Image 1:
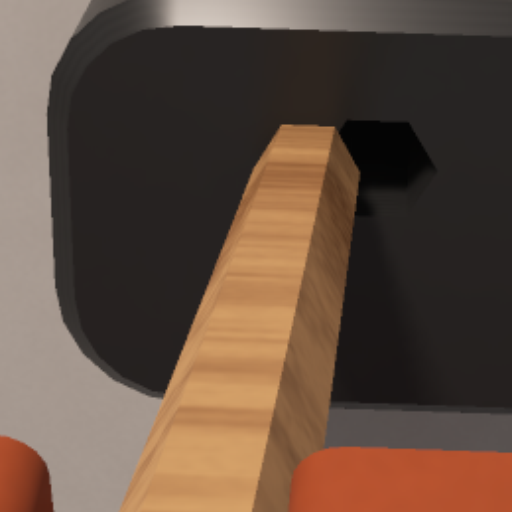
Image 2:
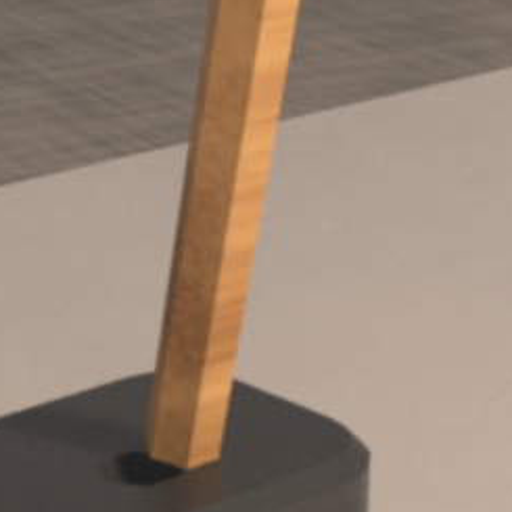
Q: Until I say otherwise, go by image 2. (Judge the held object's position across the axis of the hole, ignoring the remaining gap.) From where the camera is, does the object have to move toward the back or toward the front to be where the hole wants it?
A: front
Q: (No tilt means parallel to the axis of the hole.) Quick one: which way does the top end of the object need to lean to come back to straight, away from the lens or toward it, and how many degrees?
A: Away from the lens, 11°
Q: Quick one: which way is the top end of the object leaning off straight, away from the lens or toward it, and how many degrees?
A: Toward the lens, 11°
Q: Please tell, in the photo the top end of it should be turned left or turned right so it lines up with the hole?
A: left
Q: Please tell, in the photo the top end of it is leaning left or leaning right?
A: right
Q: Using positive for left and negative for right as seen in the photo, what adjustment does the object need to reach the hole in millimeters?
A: +3.9 mm
